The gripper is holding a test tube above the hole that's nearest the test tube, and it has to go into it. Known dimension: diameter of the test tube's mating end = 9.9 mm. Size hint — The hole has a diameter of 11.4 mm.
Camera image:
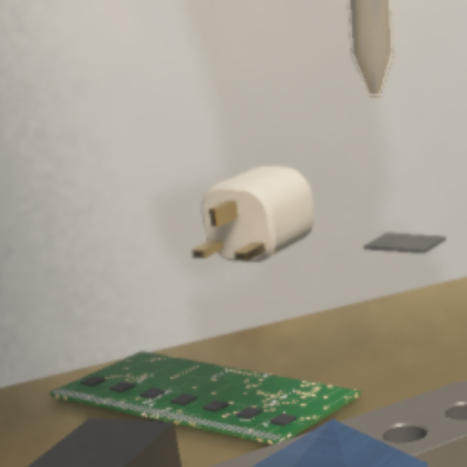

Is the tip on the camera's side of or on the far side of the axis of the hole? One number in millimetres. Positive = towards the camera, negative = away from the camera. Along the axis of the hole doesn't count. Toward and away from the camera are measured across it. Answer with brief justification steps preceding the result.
Tip at (374, 96), hole at (404, 432)
Gap along the axis ≈ 83.4 mm
Pushed straight in, it lands at (403, 432)
Its miss has a component of 0.8 px away from the camera
Scale that way ≈ 1.56 px/mm
Offset = 0.8 / 1.56 = 0.5 mm
=> -0.5
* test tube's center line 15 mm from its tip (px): (370, 26)
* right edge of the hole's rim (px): (426, 430)
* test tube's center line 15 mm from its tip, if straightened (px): (369, 27)
